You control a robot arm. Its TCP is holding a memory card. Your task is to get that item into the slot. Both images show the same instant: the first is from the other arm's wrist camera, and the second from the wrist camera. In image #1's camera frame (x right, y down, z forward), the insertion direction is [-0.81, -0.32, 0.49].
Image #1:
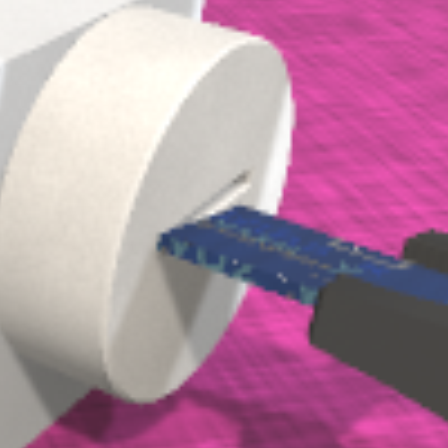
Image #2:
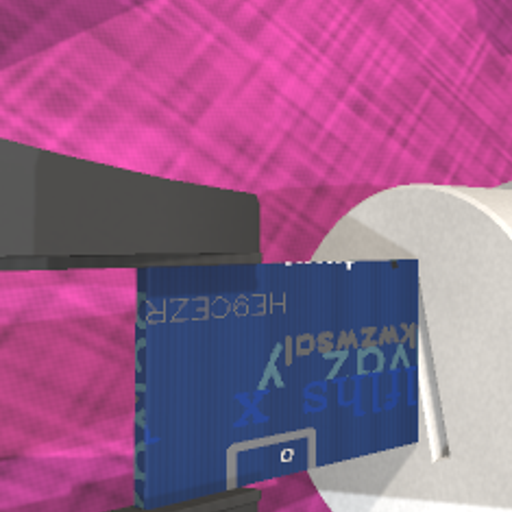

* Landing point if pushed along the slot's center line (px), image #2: (414, 349)
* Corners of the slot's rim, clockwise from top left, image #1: (163, 236), (252, 168), (249, 184), (161, 253)
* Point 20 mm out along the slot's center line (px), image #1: (355, 259)
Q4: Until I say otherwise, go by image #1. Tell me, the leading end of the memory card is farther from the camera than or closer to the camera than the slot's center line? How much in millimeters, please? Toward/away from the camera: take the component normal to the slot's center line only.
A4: Closer, 1.4 mm
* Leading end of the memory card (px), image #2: (413, 349)
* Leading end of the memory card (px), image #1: (200, 225)
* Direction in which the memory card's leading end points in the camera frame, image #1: [-0.81, -0.32, 0.49]
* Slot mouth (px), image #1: (209, 208)
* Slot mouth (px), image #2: (425, 365)
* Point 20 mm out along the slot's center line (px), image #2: (274, 389)
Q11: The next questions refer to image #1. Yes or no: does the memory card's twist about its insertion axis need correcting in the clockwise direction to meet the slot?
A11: No
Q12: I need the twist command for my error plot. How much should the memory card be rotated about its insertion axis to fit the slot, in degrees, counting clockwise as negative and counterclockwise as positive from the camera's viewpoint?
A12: 14°
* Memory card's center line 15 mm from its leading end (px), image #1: (308, 263)
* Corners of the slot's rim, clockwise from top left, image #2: (403, 277), (416, 273), (448, 456), (434, 459)
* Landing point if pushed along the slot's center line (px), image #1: (199, 224)
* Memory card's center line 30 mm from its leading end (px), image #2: (162, 384)
